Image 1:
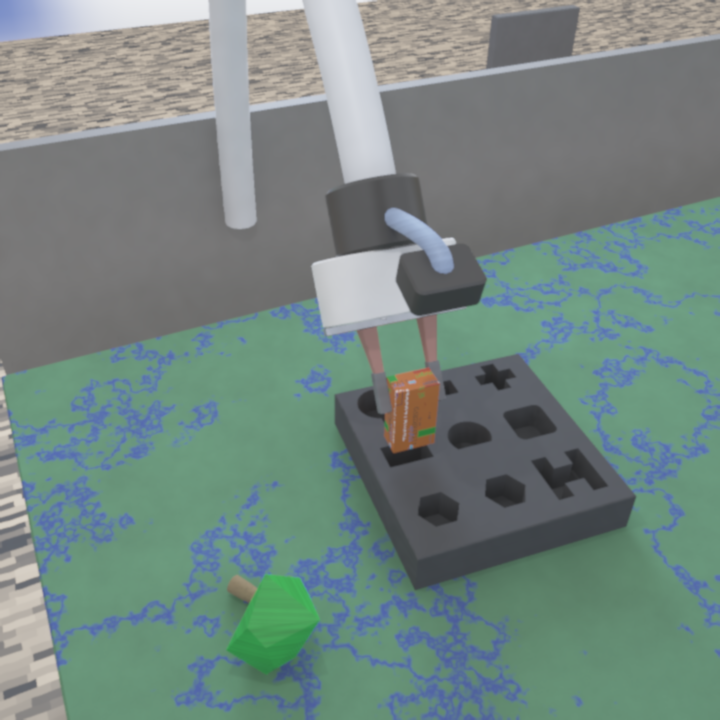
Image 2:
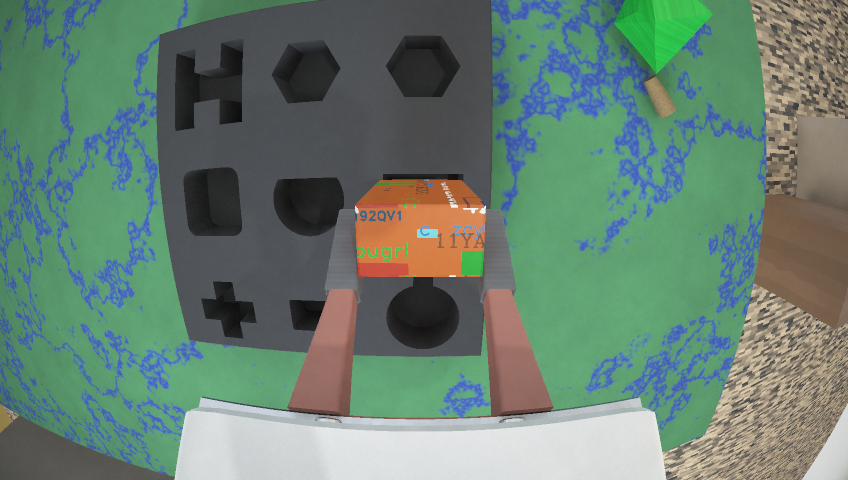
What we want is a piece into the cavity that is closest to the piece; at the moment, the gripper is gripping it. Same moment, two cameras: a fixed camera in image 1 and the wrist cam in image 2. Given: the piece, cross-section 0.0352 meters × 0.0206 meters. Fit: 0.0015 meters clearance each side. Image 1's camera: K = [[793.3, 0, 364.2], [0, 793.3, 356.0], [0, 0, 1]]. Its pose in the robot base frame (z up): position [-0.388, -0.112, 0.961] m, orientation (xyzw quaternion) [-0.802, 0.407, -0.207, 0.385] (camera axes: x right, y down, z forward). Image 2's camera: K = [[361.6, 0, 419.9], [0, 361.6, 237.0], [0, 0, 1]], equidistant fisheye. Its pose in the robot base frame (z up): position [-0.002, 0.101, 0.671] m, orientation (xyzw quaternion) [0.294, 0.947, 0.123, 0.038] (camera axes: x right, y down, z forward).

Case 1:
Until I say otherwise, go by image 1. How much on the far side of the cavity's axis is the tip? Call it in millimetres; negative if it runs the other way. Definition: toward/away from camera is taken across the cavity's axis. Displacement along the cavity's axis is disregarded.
+0.3
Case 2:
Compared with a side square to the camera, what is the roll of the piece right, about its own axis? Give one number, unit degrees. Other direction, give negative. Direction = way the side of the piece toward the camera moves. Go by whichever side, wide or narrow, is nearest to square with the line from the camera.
+25.2
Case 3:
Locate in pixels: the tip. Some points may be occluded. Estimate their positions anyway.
(409, 440)
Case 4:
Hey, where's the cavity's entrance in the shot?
(406, 452)
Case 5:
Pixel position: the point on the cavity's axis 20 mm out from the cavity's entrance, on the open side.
(408, 434)
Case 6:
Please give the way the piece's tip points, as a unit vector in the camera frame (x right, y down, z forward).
[-0.02, 0.79, 0.61]
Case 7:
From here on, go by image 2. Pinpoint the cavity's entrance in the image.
(423, 198)
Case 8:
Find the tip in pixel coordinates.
(420, 202)
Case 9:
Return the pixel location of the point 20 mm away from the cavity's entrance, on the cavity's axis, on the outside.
(423, 205)
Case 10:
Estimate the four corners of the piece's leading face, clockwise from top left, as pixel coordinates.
(382, 181), (459, 181), (458, 223), (382, 223)
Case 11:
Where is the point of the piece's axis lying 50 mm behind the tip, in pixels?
(420, 230)
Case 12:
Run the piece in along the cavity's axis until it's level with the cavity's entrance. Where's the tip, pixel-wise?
(420, 198)
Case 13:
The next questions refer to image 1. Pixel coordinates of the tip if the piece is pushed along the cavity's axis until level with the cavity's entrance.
(408, 452)
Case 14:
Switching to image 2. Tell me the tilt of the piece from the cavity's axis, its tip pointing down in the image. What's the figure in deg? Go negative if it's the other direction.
-0.5
